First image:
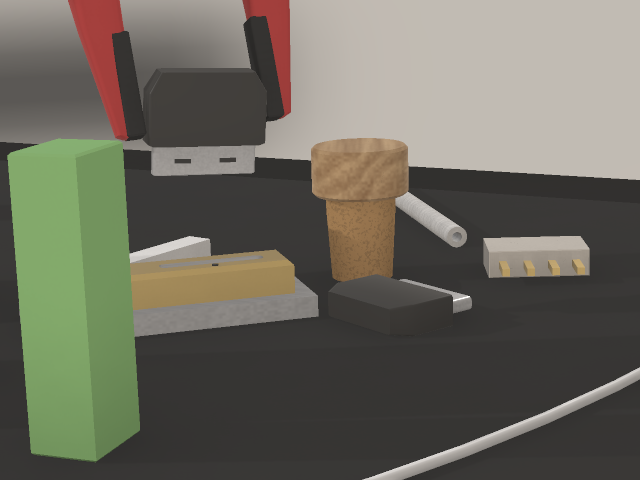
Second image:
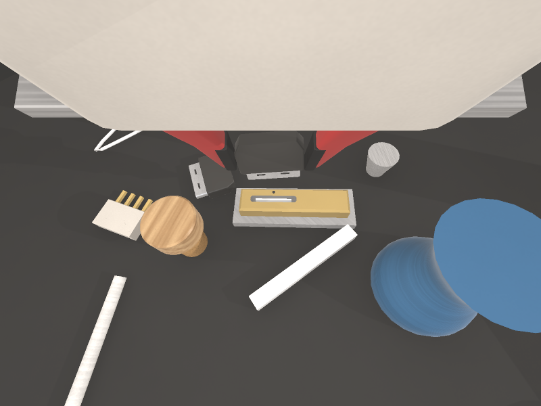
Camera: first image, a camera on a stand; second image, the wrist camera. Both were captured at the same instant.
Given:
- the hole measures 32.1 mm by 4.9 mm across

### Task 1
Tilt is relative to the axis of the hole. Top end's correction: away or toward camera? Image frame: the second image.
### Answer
toward
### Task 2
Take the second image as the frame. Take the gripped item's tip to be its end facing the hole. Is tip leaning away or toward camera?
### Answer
toward
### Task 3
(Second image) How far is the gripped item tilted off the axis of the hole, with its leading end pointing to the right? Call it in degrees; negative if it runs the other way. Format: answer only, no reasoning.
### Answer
3
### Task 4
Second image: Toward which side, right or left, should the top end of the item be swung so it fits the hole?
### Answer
right
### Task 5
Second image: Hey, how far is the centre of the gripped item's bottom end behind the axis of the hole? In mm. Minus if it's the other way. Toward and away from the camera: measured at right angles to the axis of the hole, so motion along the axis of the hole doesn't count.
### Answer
1.2
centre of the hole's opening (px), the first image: (211, 261)
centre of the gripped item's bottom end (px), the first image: (203, 173)
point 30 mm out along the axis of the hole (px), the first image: (206, 164)
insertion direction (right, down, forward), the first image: [0.03, 0.97, 0.22]
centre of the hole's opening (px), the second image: (273, 198)
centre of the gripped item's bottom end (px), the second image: (273, 175)
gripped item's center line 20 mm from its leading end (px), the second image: (269, 152)
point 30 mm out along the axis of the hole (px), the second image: (270, 175)
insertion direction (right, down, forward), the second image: [0.06, 0.44, 0.90]
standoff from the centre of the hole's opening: 27.6 mm
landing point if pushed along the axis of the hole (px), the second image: (275, 197)
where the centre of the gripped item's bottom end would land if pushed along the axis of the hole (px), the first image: (207, 263)
